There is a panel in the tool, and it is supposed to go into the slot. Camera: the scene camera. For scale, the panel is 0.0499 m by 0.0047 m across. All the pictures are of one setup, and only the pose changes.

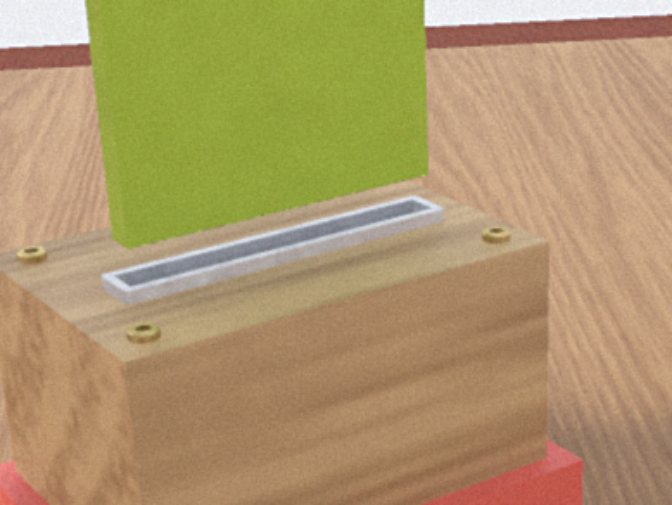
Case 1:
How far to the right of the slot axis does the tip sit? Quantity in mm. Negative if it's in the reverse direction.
0.0
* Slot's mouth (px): [280, 240]
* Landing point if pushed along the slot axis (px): [280, 240]

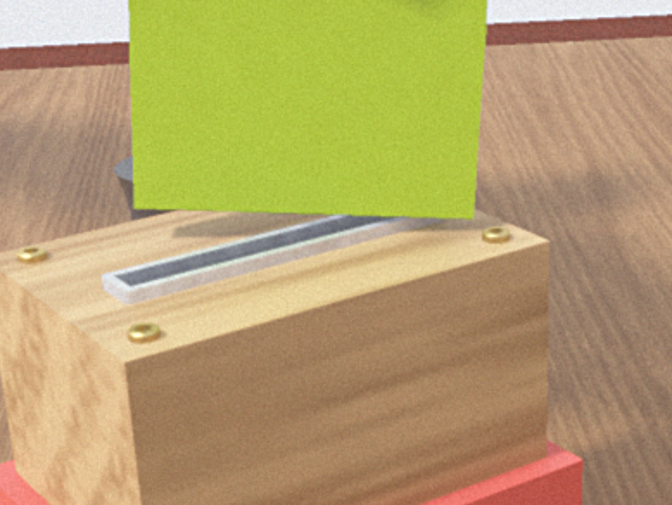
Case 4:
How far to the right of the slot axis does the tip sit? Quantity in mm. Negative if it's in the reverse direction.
3.9
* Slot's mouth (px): [280, 240]
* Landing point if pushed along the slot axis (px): [305, 222]

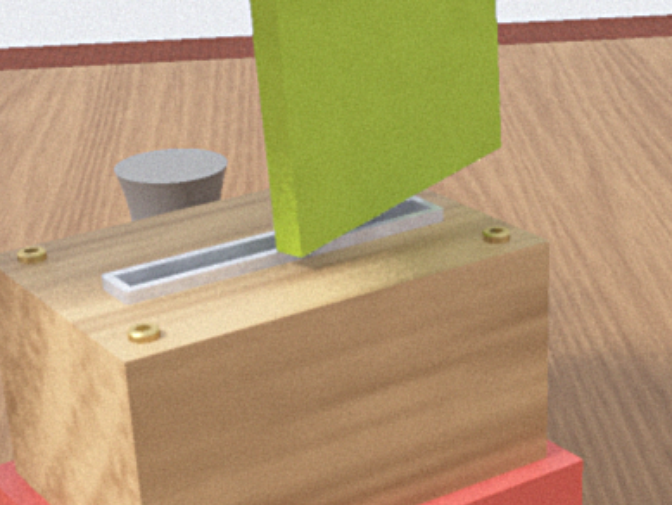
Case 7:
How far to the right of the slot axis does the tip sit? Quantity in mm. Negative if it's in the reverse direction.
17.5
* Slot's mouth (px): [280, 240]
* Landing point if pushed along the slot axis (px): [396, 208]

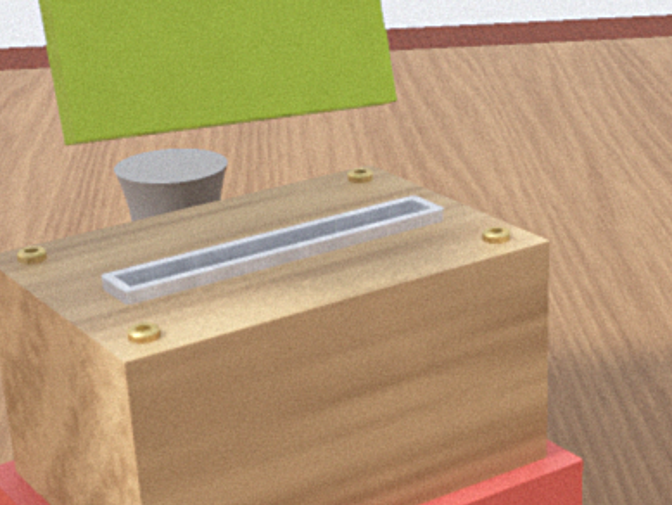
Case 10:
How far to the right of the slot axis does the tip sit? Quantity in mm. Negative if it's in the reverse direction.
-4.7
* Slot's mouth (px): [280, 240]
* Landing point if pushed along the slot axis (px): [247, 236]

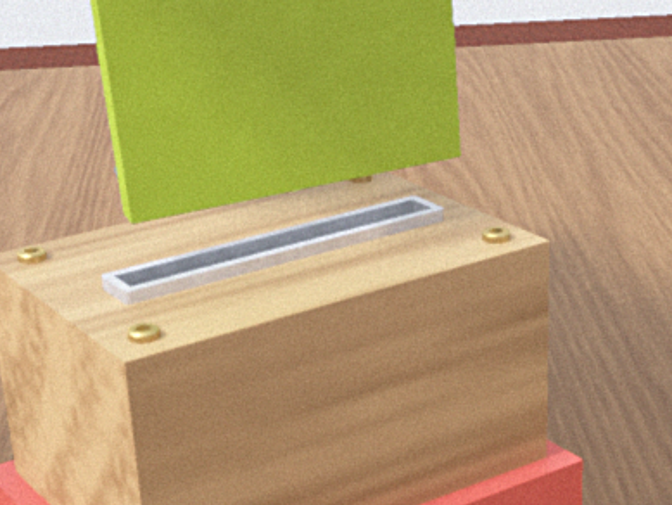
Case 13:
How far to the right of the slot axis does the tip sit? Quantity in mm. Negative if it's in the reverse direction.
2.9
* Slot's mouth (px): [280, 240]
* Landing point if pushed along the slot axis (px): [299, 235]

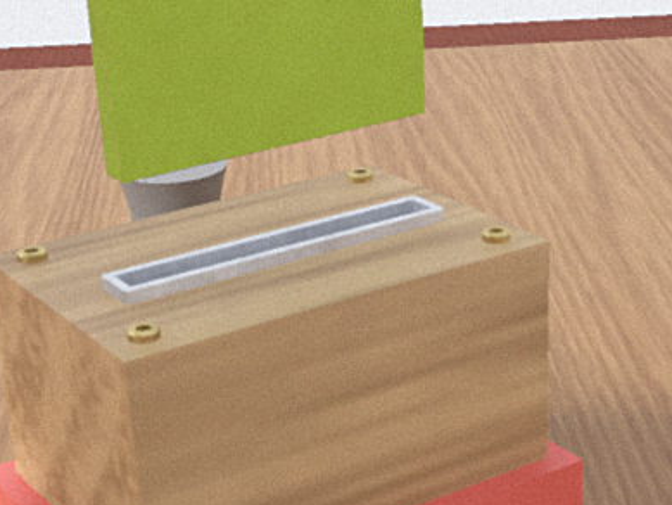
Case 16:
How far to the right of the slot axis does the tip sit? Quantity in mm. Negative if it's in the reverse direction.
0.0
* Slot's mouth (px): [280, 240]
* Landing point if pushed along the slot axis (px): [280, 240]

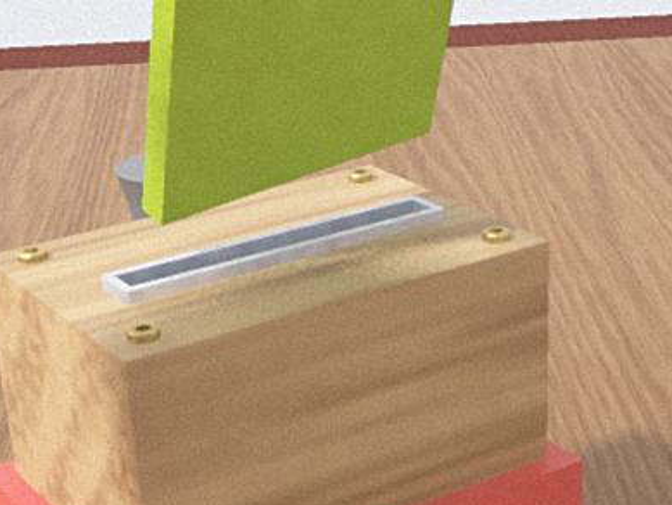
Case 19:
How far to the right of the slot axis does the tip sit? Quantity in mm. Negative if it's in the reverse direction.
2.6
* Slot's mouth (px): [280, 240]
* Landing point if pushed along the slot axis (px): [296, 221]

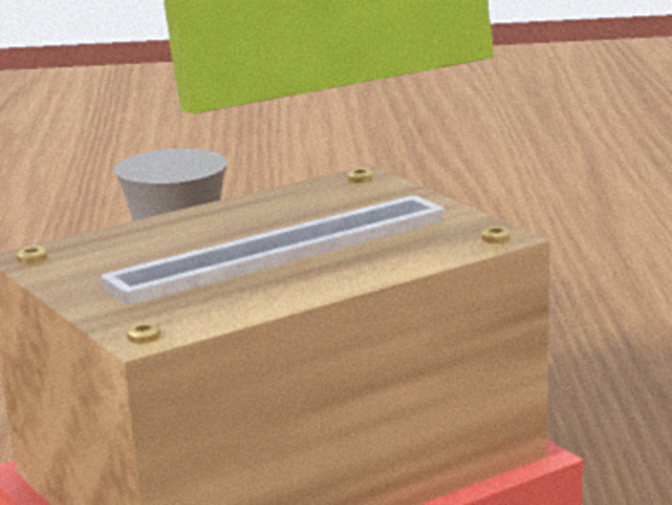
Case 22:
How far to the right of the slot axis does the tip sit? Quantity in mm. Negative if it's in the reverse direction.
10.5
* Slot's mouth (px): [280, 240]
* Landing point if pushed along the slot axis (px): [348, 202]
